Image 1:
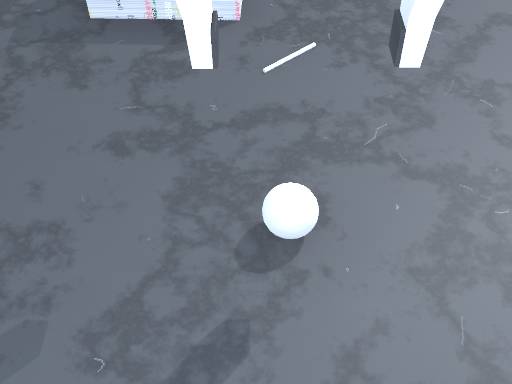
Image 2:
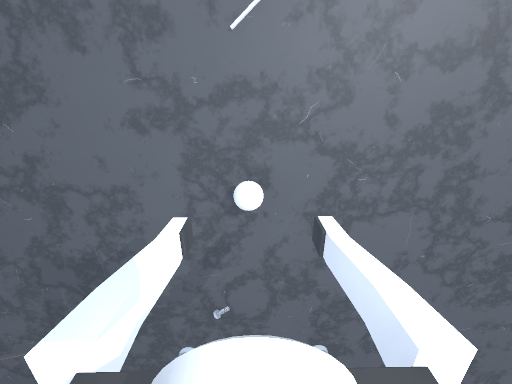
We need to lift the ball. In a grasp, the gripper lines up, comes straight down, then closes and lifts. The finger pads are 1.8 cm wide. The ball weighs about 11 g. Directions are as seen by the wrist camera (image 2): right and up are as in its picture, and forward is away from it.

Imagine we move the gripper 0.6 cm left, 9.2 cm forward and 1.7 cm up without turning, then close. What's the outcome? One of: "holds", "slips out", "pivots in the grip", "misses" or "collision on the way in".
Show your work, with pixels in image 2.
Open fingertips: [210, 199] and [286, 199]
Their height above the table: 1.8 cm
Way in: clear.
The fingers overlap it by 1.4 cm from their tips.
Width at the pads: 3.1 cm
Once gripped, the pads press on it about 10° from head-on.
Weight: about 11 g
Center of mass: [248, 195], 0.3 cm horizontally from the middle of where it's gripped
The pads can hold that.
Answer: holds
